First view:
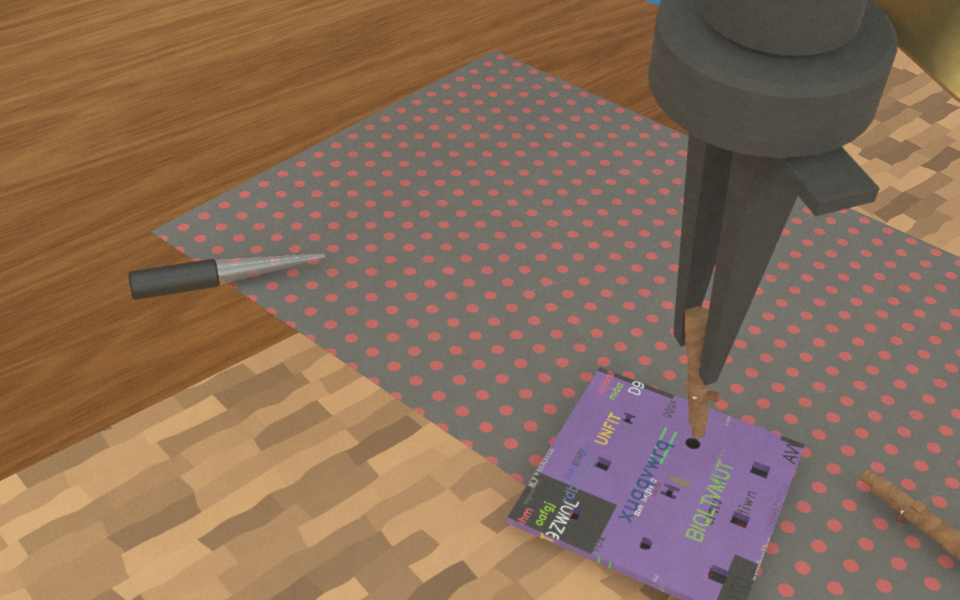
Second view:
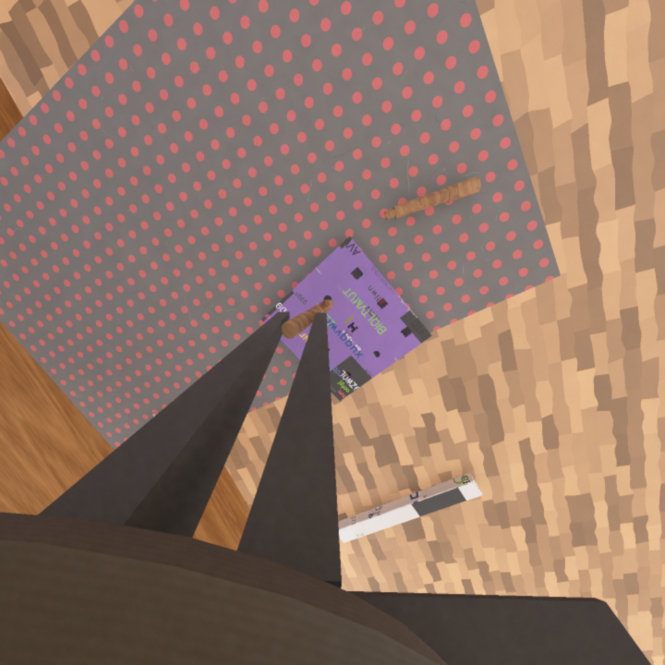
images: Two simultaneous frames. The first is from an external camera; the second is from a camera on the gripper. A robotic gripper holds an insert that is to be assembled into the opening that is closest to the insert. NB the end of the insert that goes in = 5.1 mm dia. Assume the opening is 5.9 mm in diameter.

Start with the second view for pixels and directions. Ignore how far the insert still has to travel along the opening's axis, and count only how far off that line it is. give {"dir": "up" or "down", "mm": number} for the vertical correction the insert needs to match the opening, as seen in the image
{"dir": "up", "mm": 1}
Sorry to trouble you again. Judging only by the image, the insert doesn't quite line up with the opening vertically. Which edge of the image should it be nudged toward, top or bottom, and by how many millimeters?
Top, 1 mm
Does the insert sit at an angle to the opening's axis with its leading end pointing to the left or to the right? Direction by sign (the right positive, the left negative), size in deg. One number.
+16
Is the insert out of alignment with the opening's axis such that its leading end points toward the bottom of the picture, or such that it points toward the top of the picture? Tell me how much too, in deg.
4 deg up
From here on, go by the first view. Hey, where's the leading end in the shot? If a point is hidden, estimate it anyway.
(698, 435)
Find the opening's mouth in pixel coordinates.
(692, 443)
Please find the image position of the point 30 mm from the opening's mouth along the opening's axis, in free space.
(706, 391)
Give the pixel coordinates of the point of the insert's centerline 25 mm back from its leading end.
(697, 381)
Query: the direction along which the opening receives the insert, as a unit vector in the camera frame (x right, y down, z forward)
[-0.05, 0.76, 0.65]
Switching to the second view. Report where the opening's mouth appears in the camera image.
(327, 299)
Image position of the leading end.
(330, 303)
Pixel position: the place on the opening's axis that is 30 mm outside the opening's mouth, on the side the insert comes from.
(321, 308)
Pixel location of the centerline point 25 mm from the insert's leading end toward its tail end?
(314, 313)
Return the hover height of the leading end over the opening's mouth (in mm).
8
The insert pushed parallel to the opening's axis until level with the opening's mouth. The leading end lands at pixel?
(331, 300)
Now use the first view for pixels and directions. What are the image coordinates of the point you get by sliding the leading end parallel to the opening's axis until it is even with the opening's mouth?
(694, 449)
